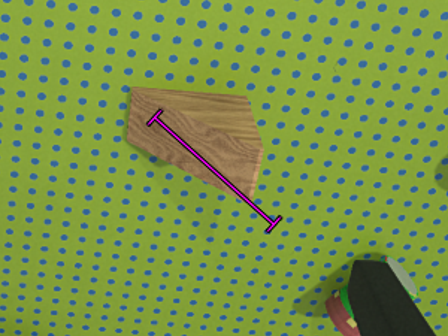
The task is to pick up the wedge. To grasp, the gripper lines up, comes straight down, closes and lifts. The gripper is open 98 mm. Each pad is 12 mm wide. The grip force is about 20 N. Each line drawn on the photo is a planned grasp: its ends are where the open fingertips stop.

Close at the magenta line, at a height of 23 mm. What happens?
It slips out of the fingers as they lift.
